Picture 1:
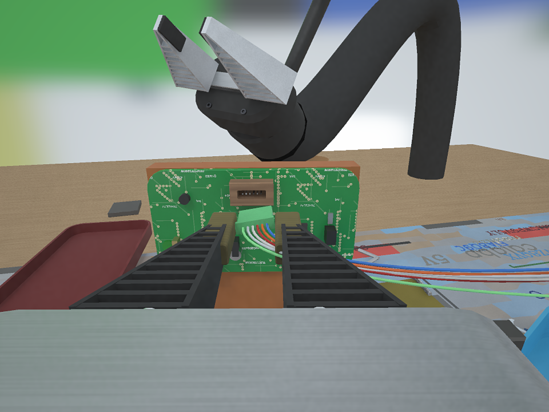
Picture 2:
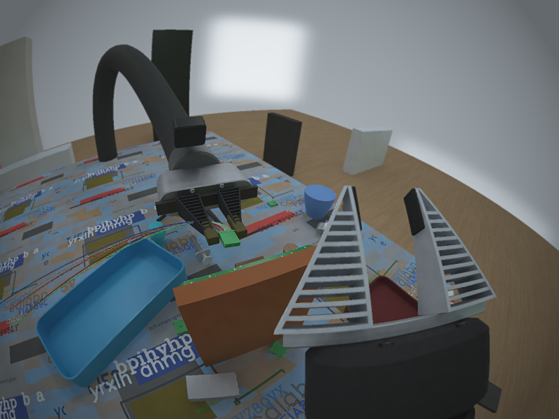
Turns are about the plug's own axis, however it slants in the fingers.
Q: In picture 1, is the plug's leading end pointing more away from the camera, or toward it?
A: Away
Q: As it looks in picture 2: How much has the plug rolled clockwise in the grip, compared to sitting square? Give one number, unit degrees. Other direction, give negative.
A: 9
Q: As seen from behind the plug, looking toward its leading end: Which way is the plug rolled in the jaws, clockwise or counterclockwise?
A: Counterclockwise
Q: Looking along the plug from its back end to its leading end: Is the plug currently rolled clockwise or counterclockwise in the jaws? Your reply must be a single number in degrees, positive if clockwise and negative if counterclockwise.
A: -9
